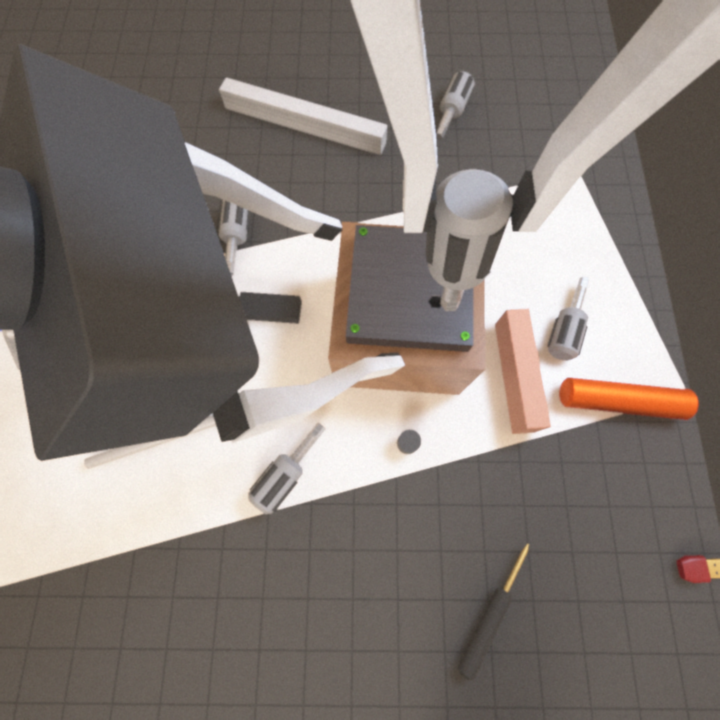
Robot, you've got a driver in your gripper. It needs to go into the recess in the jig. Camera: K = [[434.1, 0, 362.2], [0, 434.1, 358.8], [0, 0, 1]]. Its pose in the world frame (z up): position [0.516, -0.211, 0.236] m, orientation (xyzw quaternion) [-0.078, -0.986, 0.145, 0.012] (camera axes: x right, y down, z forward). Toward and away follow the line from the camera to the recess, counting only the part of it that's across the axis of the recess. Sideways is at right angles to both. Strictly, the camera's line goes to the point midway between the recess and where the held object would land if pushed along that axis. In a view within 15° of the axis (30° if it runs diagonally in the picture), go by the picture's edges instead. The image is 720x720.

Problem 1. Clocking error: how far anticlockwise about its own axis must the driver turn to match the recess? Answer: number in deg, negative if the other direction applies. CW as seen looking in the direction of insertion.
-4
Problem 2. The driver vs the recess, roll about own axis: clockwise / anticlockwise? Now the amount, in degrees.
4° anticlockwise
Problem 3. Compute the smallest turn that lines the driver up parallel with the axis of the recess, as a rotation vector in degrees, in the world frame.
[-2, -5, 0]
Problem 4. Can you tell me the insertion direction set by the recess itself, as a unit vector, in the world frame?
[0.00, 0.00, -1.00]
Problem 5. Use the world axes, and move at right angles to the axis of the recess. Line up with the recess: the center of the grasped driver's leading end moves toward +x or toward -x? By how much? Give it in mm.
12.5 mm -x
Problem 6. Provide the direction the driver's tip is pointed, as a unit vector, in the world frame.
[-0.10, 0.03, -0.99]
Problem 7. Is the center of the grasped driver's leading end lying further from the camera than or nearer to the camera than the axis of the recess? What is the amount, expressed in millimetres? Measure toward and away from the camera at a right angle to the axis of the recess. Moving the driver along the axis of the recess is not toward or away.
34.5 mm nearer
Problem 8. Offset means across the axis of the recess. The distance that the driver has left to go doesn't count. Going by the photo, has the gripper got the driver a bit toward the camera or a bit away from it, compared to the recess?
A bit toward the camera, 34.5 mm.
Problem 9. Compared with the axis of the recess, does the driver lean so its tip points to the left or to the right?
Right
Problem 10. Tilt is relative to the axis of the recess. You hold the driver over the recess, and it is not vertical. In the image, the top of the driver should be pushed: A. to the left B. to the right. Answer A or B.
B
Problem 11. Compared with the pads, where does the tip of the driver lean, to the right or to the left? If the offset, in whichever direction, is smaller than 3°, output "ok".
Right
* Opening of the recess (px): (435, 301)
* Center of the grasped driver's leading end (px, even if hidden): (450, 304)
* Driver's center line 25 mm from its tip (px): (455, 277)
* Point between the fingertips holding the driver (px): (469, 217)
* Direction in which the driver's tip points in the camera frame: [0.10, 0.30, 0.95]
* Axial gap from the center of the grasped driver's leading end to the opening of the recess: 73.7 mm
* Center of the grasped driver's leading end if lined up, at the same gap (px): (460, 237)
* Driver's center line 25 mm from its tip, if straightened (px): (462, 278)
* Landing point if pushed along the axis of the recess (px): (426, 353)
